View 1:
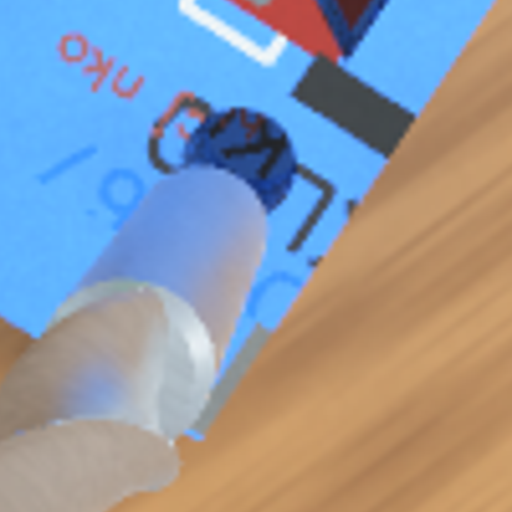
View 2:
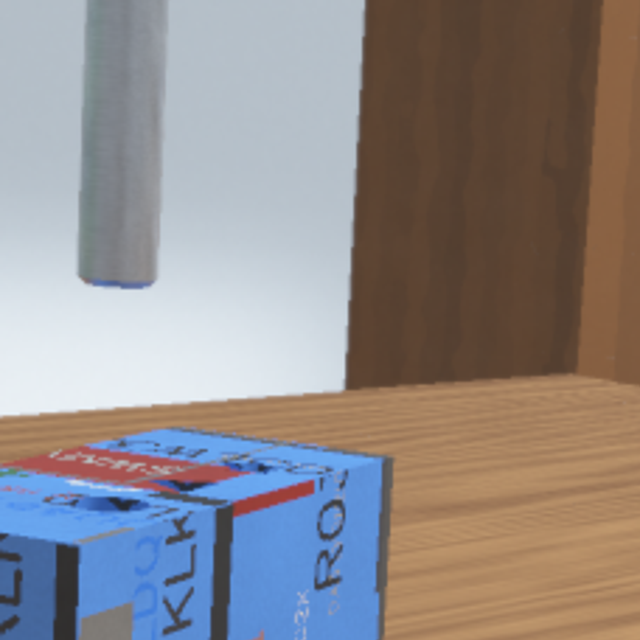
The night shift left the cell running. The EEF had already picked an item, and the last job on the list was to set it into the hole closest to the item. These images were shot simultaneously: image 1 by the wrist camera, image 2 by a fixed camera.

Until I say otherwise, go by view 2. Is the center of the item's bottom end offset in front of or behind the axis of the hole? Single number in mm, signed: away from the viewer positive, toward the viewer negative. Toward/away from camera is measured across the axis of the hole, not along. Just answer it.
0
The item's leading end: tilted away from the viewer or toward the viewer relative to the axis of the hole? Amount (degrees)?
0°
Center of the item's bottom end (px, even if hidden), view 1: [203, 228]
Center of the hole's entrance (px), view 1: [239, 164]
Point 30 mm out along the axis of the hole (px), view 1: [200, 232]
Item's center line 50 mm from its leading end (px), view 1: [87, 433]
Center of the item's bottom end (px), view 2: [117, 284]
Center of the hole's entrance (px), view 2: [109, 504]
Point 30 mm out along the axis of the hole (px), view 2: [117, 271]
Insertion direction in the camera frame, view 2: [-0.09, 0.98, 0.17]
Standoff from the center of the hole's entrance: 28 mm
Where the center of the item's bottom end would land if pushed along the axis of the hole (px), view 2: [109, 504]
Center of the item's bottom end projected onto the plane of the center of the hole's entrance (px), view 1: [239, 165]
